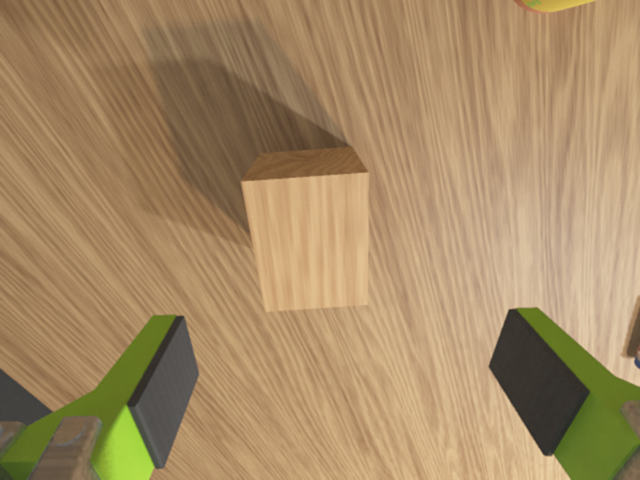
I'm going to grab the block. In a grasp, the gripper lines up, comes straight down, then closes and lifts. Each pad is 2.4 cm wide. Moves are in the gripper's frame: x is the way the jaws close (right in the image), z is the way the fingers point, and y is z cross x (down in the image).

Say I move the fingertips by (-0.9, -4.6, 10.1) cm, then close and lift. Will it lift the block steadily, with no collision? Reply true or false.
false

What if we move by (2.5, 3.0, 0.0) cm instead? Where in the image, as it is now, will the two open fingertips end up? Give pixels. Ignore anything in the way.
(283, 408) and (544, 400)

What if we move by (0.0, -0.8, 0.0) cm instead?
(187, 324) and (504, 317)

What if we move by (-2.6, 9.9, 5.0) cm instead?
(209, 405) and (365, 401)

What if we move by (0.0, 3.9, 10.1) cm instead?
(256, 269) and (398, 267)

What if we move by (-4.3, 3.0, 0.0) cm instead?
(80, 413) and (350, 405)

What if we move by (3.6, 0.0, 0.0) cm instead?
(314, 342) and (612, 335)

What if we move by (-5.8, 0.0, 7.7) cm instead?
(129, 233) and (308, 231)
